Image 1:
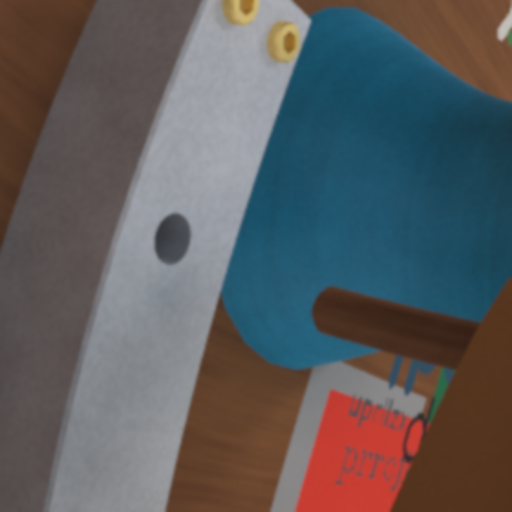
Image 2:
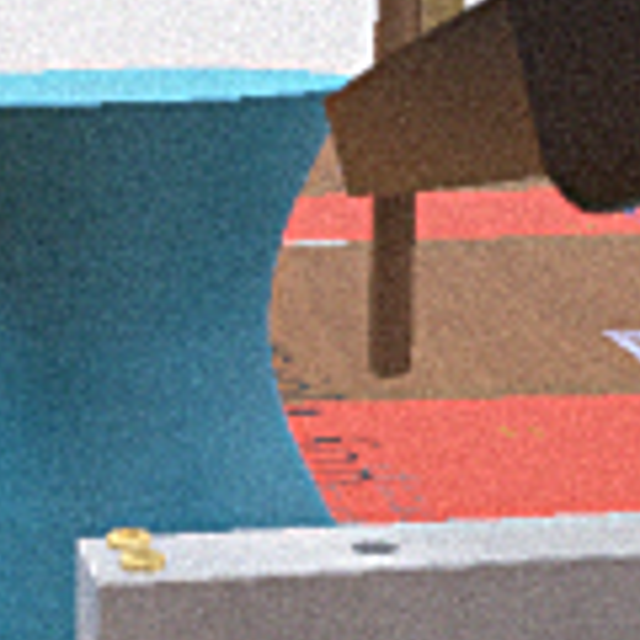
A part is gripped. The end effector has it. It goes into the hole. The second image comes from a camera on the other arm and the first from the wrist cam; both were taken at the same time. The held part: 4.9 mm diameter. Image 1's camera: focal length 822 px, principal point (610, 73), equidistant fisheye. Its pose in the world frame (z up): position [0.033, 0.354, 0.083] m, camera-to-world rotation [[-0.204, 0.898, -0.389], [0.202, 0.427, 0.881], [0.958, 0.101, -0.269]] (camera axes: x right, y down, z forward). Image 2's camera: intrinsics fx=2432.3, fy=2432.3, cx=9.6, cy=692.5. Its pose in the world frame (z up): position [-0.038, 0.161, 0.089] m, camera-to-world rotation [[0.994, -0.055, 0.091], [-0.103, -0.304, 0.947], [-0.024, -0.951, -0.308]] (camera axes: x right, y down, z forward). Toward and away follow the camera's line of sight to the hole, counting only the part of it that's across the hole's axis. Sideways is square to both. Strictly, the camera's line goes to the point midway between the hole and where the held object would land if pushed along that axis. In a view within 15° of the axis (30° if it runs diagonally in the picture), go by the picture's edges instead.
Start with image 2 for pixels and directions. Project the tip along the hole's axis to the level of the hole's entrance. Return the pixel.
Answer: (385, 539)

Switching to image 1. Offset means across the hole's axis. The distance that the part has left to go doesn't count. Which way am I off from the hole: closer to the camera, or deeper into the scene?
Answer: Deeper into the scene.

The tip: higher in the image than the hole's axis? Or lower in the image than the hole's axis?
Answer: Lower

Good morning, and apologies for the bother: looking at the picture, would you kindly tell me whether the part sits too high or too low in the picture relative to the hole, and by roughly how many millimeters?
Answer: Too low, by 2.4 mm

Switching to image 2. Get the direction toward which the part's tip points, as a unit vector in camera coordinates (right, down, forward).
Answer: [0.02, 0.95, 0.31]

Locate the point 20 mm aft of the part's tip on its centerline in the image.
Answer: (393, 194)

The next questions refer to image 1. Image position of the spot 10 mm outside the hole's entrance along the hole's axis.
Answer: (240, 259)

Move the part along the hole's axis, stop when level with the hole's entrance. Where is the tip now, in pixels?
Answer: (187, 266)

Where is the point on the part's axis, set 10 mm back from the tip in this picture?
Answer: (408, 331)

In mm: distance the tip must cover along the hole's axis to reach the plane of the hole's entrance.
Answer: 18.7 mm

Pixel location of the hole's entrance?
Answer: (172, 239)

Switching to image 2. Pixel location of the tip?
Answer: (389, 376)

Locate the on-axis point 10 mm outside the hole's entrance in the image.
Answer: (376, 461)

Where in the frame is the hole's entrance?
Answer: (374, 548)

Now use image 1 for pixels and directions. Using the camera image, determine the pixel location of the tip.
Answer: (321, 308)

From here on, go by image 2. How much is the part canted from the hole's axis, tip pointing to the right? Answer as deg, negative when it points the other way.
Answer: 0
